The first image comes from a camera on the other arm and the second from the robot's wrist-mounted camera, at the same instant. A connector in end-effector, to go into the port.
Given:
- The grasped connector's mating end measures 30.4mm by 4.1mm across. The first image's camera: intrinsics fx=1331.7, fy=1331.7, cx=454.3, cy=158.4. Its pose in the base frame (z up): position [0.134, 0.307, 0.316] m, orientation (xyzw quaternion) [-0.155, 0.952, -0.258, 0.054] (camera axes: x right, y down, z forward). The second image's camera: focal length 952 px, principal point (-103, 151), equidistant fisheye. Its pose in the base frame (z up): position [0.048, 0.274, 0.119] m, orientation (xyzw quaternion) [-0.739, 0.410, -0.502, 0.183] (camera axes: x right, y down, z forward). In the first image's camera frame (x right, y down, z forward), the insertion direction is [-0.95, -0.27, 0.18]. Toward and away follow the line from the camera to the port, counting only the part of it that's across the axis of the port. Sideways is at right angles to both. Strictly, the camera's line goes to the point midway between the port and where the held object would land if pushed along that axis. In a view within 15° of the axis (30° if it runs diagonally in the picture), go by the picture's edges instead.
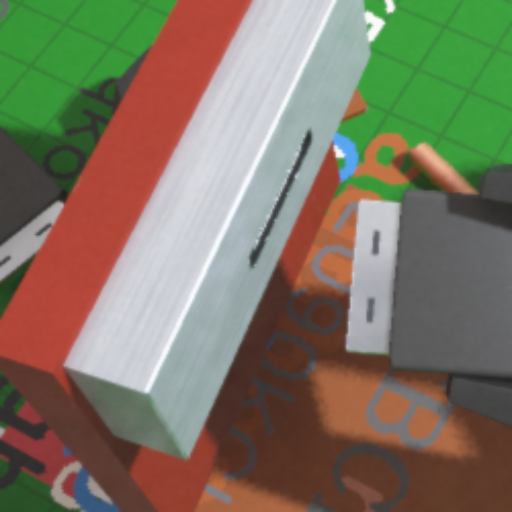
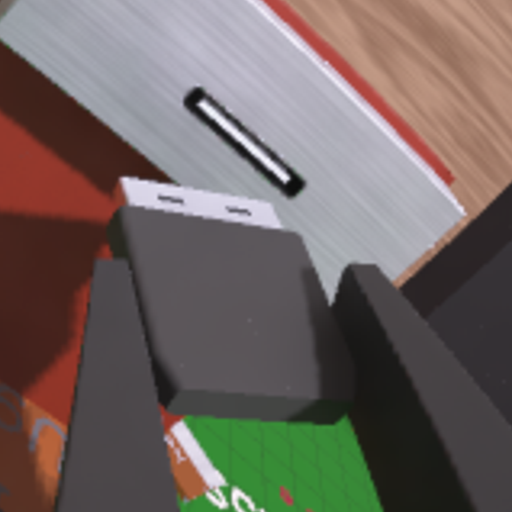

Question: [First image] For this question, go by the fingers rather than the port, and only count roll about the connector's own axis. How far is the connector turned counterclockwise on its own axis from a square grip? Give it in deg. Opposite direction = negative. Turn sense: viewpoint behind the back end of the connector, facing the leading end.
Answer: -13.4

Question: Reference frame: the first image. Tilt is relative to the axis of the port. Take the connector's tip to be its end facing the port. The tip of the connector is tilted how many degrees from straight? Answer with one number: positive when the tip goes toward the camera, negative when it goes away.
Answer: +11.5°

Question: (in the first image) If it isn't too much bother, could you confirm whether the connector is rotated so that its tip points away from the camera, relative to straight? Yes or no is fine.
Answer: No

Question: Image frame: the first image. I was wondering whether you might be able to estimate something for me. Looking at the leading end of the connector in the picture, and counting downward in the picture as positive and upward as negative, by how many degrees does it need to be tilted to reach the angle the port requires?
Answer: -12.2°

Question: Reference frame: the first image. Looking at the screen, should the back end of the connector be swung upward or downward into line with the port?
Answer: downward

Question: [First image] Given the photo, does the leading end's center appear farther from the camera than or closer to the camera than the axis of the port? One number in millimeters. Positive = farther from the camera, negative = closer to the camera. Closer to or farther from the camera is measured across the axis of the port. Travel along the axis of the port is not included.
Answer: 5.9

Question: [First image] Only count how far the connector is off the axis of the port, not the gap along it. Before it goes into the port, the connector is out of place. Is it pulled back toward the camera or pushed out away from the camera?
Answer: Pushed out

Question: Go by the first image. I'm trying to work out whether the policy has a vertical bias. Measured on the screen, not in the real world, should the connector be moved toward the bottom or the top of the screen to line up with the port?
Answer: Top

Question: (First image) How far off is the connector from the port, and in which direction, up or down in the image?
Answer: 10.6 mm down

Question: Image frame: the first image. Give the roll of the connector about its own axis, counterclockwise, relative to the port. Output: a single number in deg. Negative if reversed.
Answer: 23.1

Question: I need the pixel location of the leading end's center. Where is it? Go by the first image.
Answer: (352, 275)

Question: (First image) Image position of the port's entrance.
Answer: (281, 197)

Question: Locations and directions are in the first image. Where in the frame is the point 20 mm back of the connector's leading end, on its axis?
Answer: (452, 282)

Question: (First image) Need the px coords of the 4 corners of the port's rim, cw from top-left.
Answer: (309, 128), (311, 140), (252, 270), (248, 259)

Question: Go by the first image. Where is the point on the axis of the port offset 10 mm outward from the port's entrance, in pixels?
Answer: (328, 211)

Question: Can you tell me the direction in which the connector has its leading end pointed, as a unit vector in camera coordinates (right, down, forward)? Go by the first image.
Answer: [-1.00, -0.08, -0.03]

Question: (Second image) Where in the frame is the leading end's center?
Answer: (194, 198)

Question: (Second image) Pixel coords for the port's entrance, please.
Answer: (246, 144)

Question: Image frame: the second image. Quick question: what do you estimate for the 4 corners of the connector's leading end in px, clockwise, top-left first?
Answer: (120, 175), (272, 202), (262, 219), (111, 193)

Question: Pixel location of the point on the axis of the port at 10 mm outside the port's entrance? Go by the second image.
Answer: (255, 167)

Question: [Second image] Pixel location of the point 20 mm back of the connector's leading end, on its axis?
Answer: (223, 281)

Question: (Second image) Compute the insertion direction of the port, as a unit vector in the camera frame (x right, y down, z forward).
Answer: [0.16, -0.42, 0.89]

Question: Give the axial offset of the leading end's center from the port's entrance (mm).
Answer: 17.2

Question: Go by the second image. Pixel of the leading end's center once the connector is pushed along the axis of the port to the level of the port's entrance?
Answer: (184, 156)

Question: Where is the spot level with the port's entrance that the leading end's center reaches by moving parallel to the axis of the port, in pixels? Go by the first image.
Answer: (273, 251)

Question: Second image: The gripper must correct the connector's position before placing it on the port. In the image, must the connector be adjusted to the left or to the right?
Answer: To the right

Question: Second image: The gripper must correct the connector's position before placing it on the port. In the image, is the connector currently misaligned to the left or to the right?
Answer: To the left
